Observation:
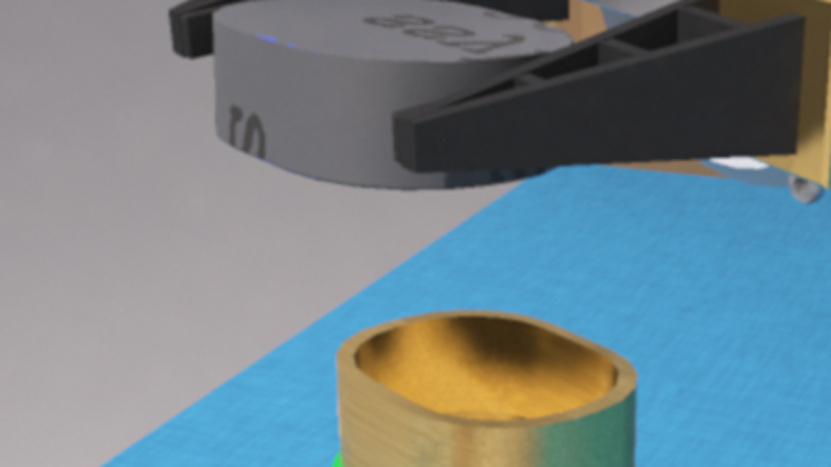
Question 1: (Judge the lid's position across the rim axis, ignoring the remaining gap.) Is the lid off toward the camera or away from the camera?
away from the camera

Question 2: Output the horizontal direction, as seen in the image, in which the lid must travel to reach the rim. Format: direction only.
right

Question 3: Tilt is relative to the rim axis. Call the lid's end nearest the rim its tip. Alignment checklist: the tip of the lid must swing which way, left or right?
right

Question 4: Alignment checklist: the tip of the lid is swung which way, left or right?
left
